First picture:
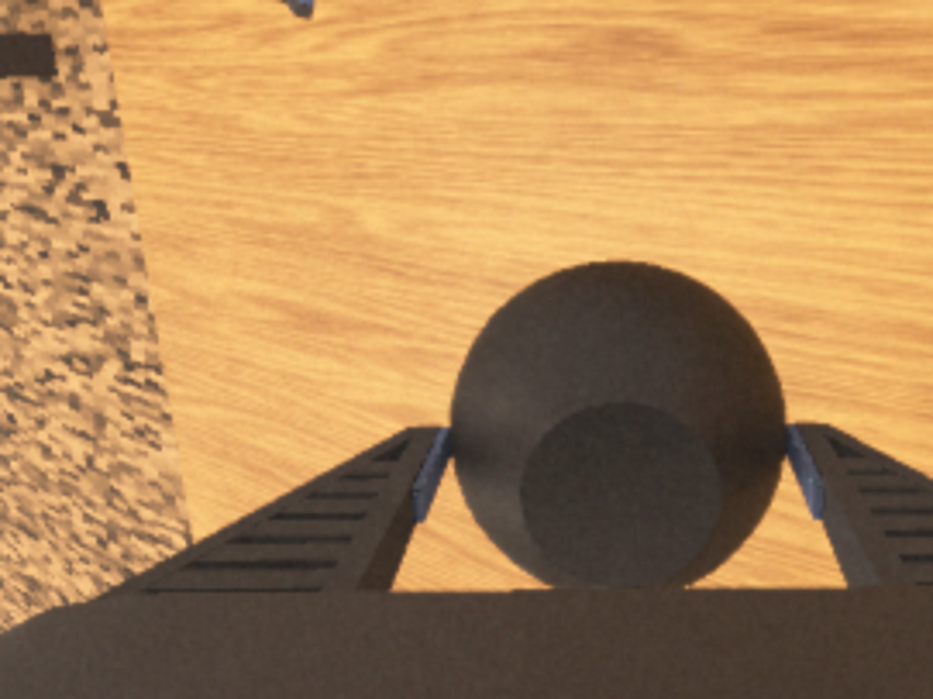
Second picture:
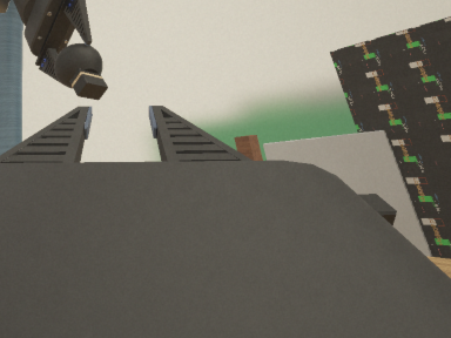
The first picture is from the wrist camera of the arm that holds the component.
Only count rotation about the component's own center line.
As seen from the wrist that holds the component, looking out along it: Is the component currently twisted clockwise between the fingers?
No

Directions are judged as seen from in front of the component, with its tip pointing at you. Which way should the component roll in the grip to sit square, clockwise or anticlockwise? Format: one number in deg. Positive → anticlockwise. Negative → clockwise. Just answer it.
+8

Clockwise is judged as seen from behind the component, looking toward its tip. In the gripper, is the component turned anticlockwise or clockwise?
Anticlockwise
